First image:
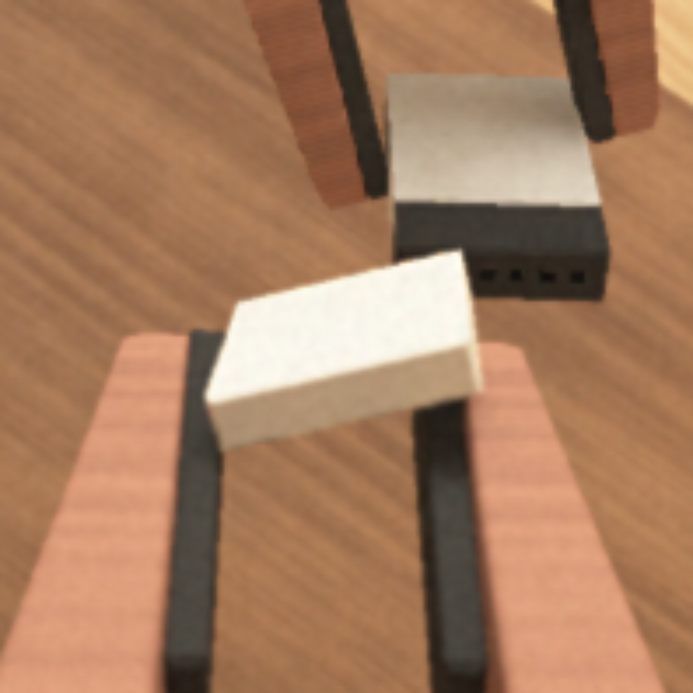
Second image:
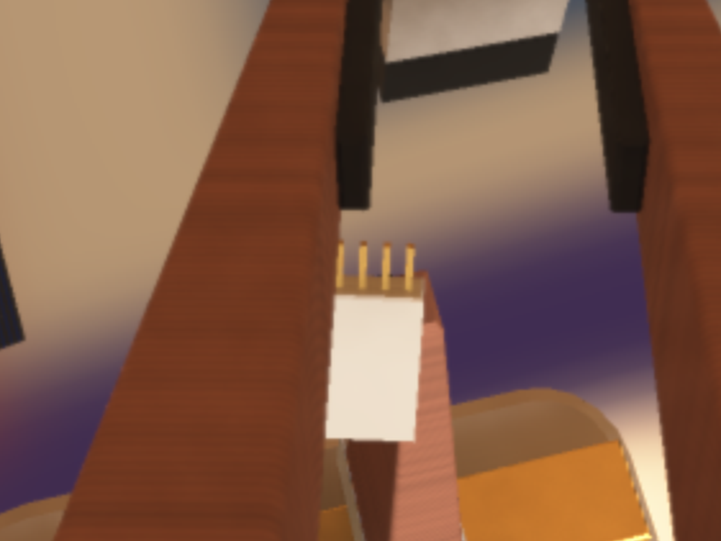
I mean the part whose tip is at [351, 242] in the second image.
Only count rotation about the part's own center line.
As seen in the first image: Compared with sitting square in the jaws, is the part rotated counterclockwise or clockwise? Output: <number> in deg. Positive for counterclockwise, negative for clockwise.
16.0
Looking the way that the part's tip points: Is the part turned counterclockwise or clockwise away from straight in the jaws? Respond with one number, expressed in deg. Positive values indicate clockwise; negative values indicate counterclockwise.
-16.0
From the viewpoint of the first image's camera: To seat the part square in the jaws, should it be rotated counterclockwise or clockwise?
Clockwise
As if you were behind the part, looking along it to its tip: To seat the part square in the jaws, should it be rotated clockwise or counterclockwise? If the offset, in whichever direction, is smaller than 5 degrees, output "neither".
Clockwise
